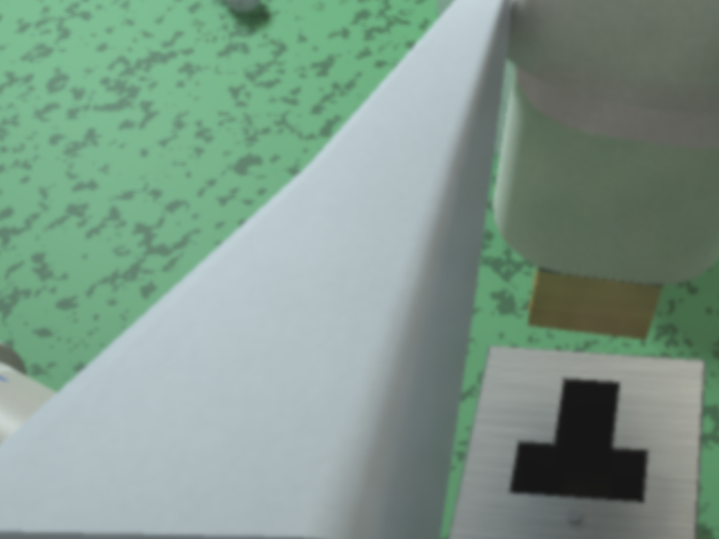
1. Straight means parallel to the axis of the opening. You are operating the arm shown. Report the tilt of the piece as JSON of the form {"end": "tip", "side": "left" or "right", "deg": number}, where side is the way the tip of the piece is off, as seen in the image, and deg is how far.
{"end": "tip", "side": "left", "deg": 9}
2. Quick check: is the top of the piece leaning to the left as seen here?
No.
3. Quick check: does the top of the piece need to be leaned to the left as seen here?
Yes.
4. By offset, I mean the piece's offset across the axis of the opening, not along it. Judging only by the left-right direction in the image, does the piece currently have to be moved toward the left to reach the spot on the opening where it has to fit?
Yes
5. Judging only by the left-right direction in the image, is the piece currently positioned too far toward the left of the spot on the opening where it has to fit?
No
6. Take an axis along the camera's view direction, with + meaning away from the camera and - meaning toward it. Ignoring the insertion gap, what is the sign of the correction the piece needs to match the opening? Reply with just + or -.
-
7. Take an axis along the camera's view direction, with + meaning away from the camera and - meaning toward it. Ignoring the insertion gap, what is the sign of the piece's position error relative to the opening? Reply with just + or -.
+
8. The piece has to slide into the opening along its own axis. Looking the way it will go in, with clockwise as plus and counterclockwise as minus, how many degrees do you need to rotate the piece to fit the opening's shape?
+3°
